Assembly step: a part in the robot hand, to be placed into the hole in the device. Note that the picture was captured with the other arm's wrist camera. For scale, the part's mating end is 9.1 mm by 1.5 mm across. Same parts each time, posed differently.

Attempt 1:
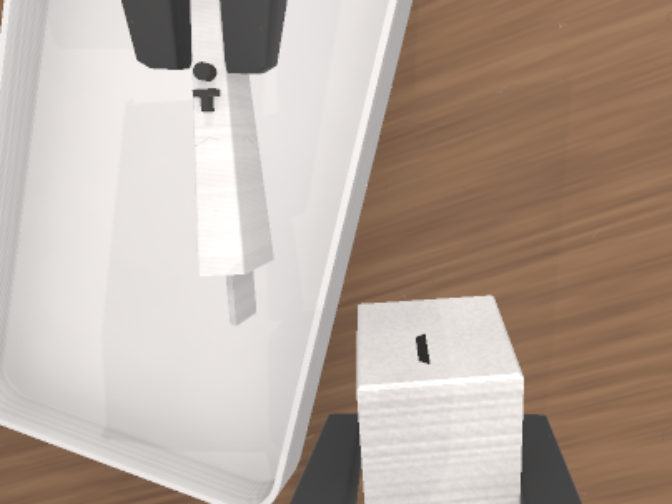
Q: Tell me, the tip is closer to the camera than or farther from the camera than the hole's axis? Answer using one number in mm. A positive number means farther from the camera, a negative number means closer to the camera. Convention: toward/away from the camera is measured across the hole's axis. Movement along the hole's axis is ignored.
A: 9
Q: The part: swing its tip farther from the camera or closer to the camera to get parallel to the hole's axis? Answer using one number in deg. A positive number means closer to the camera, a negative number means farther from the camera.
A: -16
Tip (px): (242, 319)
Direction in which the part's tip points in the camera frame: [0.06, 0.99, 0.09]
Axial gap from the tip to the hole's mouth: 4 mm

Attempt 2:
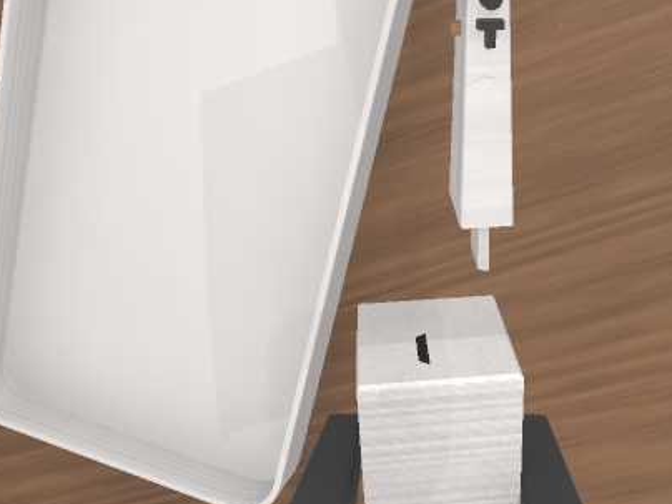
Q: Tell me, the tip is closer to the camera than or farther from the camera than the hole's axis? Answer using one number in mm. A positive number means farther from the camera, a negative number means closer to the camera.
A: 1
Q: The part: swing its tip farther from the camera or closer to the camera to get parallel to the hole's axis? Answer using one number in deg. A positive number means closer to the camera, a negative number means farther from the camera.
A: 3
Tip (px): (478, 258)
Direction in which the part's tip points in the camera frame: [0.01, 0.91, 0.41]
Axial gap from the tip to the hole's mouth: 16 mm

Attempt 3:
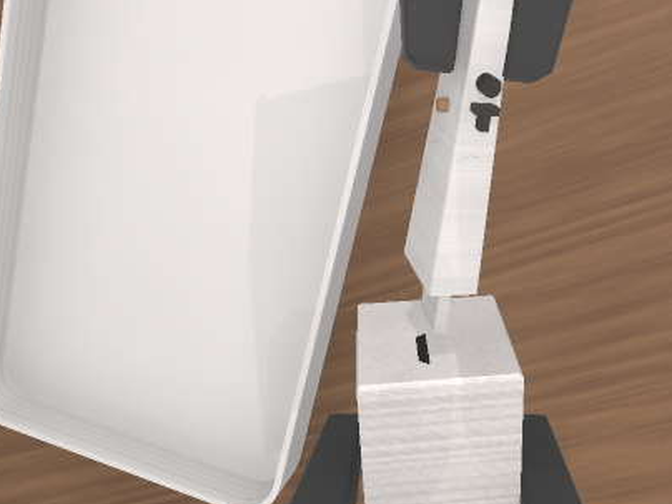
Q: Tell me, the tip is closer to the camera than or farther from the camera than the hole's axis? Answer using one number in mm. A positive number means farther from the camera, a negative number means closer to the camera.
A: 0
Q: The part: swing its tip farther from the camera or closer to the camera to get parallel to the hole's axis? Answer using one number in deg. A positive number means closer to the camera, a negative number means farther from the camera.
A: 2
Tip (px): (430, 319)
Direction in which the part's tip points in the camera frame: [-0.15, 0.91, 0.39]
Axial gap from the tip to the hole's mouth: 6 mm

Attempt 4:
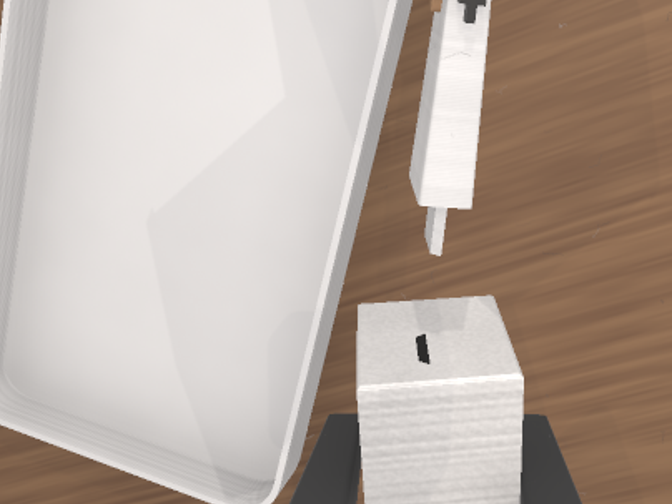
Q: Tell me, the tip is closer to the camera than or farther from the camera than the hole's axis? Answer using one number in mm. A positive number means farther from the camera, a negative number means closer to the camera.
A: 0
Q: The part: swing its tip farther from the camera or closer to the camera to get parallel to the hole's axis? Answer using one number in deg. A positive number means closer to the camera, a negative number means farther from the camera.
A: -1
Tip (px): (432, 244)
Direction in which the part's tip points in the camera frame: [-0.12, 0.93, 0.34]
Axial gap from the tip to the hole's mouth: 19 mm

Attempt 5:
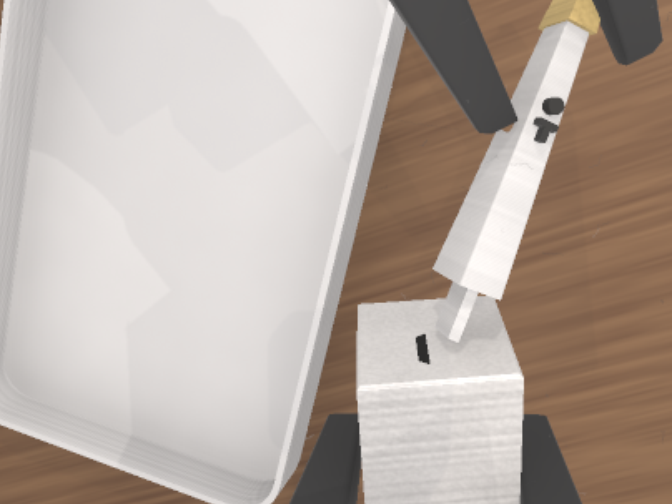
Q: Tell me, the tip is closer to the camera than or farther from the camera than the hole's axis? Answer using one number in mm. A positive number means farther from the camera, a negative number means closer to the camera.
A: 1
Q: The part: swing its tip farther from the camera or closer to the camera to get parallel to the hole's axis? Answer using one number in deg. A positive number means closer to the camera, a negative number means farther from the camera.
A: -23
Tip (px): (445, 334)
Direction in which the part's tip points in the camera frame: [-0.37, 0.93, -0.03]
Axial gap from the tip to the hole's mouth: 2 mm

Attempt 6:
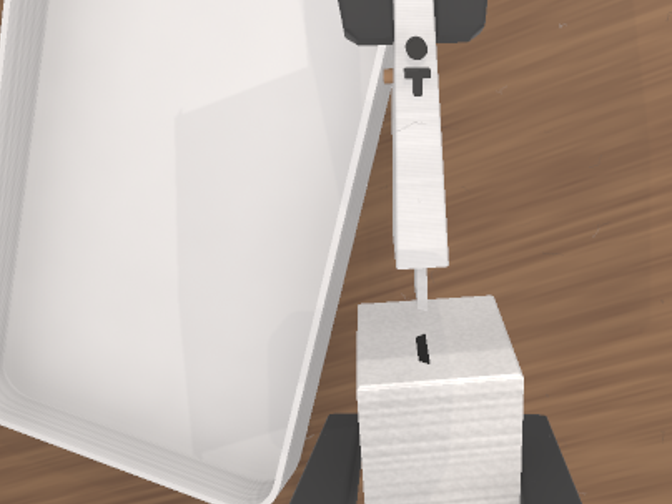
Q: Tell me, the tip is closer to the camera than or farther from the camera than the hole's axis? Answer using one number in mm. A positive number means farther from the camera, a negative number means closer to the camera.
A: 0
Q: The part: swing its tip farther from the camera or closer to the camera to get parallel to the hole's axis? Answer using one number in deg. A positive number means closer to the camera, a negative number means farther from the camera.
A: 0
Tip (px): (420, 298)
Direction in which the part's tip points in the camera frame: [0.02, 0.93, 0.36]
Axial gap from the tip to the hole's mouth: 9 mm

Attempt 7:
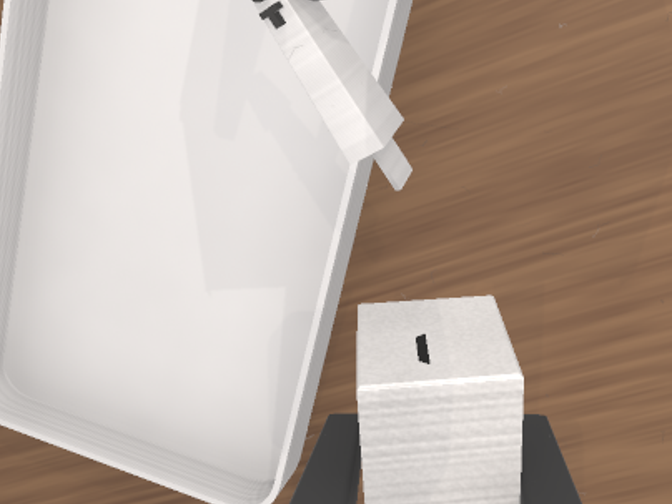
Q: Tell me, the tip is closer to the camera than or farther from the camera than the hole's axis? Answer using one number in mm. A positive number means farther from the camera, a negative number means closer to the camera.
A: 24
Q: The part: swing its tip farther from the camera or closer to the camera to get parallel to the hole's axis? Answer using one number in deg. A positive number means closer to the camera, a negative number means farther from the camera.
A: -2
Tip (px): (403, 181)
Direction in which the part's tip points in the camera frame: [0.51, 0.80, 0.30]
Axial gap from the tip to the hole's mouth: 21 mm
